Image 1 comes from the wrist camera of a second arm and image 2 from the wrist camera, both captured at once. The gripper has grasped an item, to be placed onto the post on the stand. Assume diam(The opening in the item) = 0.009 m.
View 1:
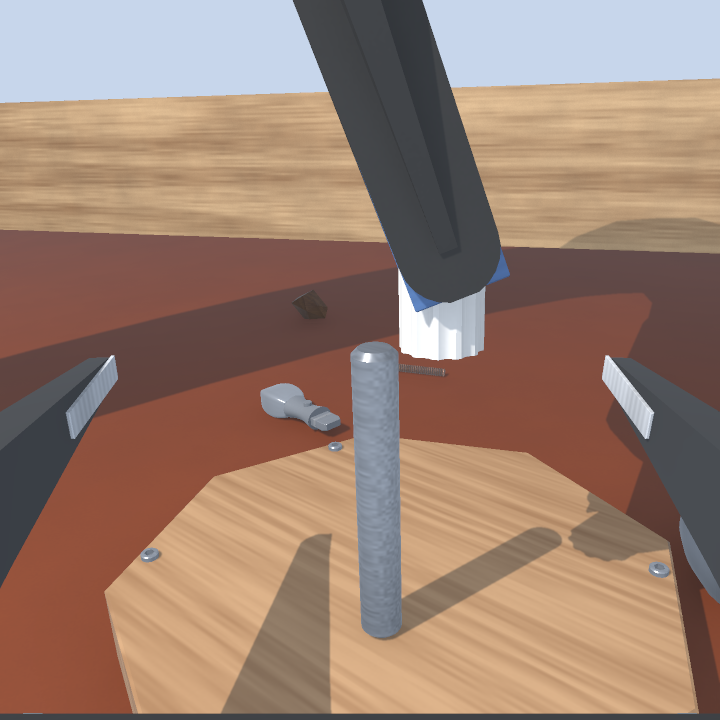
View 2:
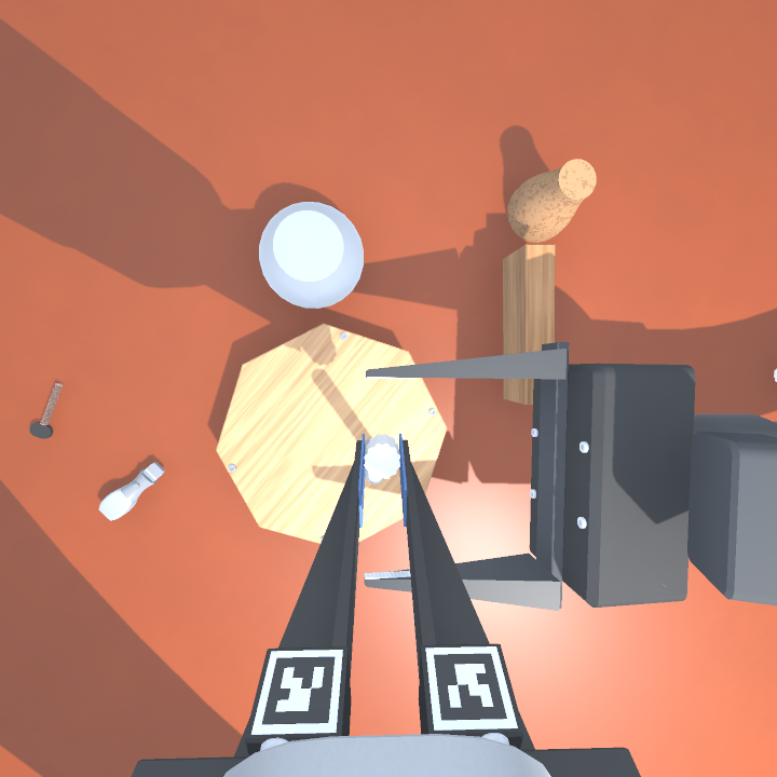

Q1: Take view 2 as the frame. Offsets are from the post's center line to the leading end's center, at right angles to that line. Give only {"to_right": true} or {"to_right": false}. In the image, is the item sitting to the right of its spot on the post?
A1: {"to_right": true}
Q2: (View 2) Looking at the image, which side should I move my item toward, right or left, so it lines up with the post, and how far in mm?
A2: Left, 3.1 mm
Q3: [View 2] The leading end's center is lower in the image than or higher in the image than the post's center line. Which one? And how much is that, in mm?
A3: 11.8 mm higher
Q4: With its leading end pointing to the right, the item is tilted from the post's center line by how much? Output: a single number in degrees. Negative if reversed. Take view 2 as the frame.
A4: +4
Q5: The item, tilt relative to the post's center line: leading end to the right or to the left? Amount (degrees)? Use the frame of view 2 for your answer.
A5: 4° right
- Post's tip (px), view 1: [374, 347]
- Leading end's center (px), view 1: [441, 347]
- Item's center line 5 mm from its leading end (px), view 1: [441, 320]
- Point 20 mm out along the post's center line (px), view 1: [371, 237]
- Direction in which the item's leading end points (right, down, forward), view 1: [0.03, 0.96, 0.29]
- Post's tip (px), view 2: [375, 475]
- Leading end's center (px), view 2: [382, 449]
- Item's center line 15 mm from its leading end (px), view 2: [382, 457]
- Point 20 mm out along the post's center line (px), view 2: [378, 489]
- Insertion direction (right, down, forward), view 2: [-0.09, -0.07, 0.99]
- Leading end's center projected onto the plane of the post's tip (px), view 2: [382, 449]
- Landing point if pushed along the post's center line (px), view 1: [441, 351]
